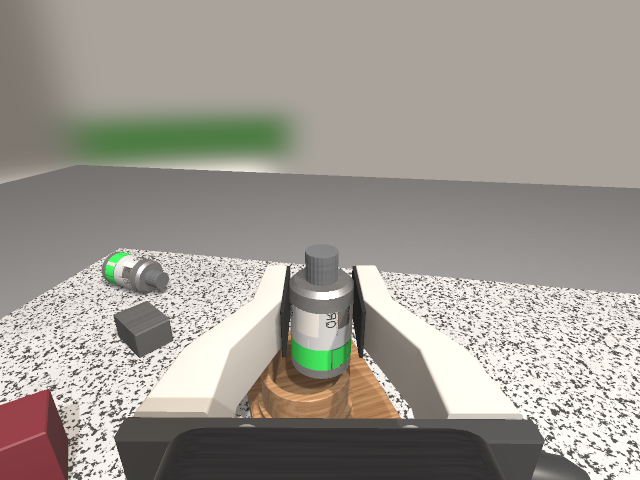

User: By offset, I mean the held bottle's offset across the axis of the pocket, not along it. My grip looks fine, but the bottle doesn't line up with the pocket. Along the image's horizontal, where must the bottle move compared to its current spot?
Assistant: To the left of it.
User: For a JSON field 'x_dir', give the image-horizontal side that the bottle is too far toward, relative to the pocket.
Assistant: right
